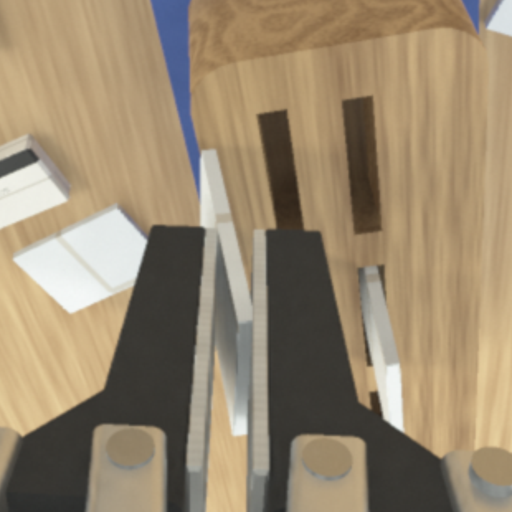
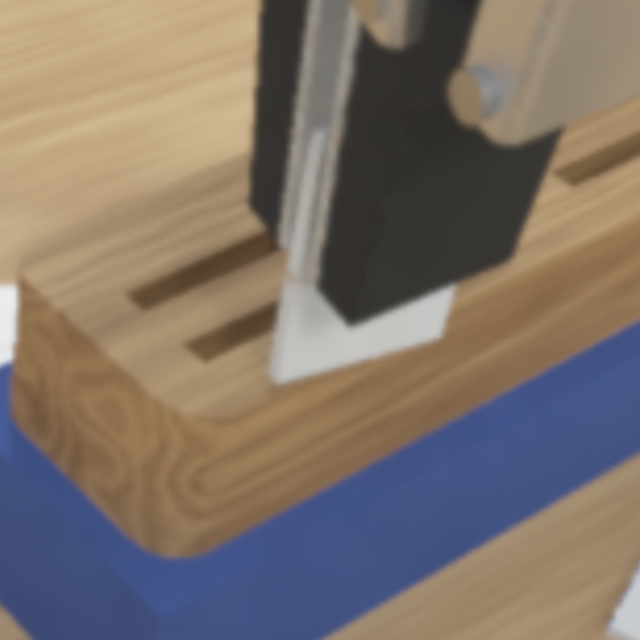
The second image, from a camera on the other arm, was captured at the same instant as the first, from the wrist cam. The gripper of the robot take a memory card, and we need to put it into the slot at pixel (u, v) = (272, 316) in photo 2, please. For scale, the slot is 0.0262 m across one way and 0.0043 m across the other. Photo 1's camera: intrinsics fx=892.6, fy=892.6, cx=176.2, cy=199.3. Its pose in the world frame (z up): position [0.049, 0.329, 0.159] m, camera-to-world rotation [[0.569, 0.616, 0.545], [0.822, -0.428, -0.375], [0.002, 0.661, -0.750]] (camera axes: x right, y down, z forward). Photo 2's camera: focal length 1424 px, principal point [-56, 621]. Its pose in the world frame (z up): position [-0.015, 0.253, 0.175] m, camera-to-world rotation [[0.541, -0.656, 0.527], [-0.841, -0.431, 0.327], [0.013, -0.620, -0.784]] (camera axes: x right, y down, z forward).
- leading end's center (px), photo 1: [207, 209]
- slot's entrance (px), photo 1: [282, 181]
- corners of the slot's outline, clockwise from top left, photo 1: [256, 114], [287, 109], [306, 242], [279, 245]
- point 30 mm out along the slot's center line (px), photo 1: [304, 338]
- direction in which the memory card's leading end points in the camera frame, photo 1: [-0.12, -0.67, 0.73]
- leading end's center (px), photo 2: [355, 357]
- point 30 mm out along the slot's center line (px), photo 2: [324, 104]
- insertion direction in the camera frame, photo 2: [-0.01, 0.62, 0.78]
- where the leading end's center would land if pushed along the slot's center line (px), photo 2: [354, 360]
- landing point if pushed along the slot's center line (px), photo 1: [207, 207]

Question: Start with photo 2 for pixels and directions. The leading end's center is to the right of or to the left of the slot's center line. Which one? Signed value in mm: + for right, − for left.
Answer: 11

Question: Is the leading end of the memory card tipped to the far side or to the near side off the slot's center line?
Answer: near side

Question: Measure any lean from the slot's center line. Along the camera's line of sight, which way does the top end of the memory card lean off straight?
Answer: Away from the camera

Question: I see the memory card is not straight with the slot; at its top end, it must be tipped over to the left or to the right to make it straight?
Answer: It must be tipped to the right.

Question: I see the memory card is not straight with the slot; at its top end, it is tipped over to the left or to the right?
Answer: It is tipped to the left.

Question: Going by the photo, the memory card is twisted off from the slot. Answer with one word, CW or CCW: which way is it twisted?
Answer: CW

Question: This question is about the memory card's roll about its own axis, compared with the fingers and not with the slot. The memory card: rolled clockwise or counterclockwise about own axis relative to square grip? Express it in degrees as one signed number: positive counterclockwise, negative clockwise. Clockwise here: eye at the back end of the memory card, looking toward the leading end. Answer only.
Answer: -0.2

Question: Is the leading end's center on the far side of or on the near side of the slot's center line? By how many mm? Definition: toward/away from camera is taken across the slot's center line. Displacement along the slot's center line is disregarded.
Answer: near side, 5 mm

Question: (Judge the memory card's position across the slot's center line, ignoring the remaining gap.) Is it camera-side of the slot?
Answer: Yes.

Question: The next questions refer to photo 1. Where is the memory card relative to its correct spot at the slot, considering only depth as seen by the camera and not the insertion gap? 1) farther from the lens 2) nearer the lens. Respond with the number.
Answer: 1

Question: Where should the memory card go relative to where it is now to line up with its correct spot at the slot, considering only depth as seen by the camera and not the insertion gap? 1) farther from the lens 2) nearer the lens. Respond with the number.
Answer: 2

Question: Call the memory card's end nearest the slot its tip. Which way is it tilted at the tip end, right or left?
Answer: left

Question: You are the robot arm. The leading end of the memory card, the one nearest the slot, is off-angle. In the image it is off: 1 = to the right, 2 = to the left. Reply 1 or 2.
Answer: 2
